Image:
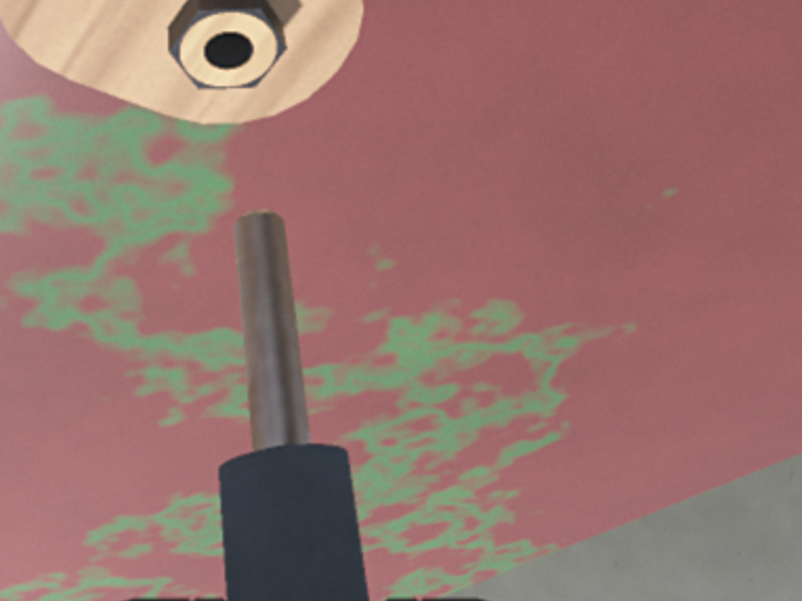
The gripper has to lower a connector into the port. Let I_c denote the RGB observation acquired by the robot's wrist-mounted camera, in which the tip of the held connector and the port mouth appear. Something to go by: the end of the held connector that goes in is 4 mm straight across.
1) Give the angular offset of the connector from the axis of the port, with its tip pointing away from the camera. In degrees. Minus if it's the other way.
-13
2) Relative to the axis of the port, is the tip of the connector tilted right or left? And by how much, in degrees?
right, 2°
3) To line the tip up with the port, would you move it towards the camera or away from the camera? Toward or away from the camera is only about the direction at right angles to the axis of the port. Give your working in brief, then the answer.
Tip at (258, 217), port at (228, 50)
Gap along the axis ≈ 19.3 mm
Pushed straight in, it lands at (236, 58)
Its miss has a component of 8.6 px away from the camera
Scale that way ≈ 8.08 px/mm
Offset = 8.6 / 8.08 = 1.1 mm
Final answer: towards
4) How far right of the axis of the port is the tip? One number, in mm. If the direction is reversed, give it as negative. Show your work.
Tip at (258, 217), port at (228, 50)
Gap along the axis ≈ 19.3 mm
Pushed straight in, it lands at (236, 58)
Its miss has a component of 7.1 px right
Scale that way ≈ 10.66 px/mm
Offset = 7.1 / 10.66 = 0.7 mm
Final answer: +0.7
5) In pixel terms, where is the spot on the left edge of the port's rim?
(203, 53)
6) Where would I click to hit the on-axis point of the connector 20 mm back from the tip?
(286, 494)
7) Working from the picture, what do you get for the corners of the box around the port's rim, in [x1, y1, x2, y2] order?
[203, 30, 253, 69]
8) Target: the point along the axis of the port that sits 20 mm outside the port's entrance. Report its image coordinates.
(249, 217)
